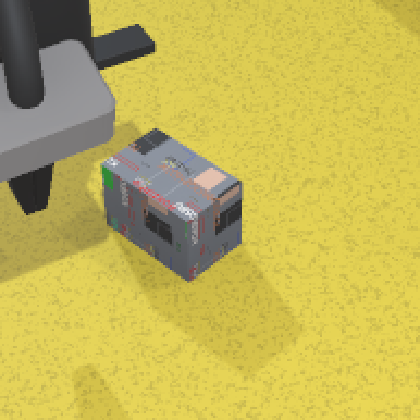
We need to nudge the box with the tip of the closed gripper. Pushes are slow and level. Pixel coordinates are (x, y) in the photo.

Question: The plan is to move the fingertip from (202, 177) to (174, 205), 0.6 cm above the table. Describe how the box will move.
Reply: It slides, and turns counterclockwise by about 15° (seen from above).
